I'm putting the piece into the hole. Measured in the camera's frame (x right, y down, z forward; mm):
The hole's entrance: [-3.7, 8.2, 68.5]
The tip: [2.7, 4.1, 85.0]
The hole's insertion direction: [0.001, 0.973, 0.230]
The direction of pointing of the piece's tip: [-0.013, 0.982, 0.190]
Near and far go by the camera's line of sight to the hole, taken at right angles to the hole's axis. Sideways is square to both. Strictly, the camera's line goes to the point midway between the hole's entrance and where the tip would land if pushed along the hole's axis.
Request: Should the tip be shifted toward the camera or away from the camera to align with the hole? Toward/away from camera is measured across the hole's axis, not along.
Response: toward
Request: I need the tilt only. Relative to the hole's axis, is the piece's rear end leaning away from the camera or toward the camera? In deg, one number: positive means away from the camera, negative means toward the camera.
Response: 2
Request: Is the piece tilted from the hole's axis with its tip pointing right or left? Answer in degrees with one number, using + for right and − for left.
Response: -1
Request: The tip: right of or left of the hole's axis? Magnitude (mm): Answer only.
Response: right, 6.5 mm
